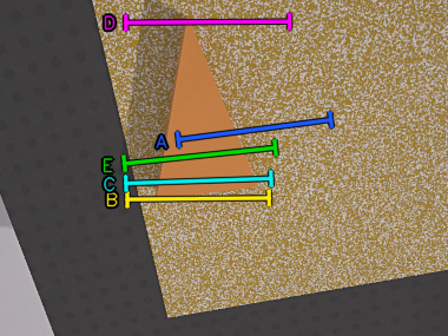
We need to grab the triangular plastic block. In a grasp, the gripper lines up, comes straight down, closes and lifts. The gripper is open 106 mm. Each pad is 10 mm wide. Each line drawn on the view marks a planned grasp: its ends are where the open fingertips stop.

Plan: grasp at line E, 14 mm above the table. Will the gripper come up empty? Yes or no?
No
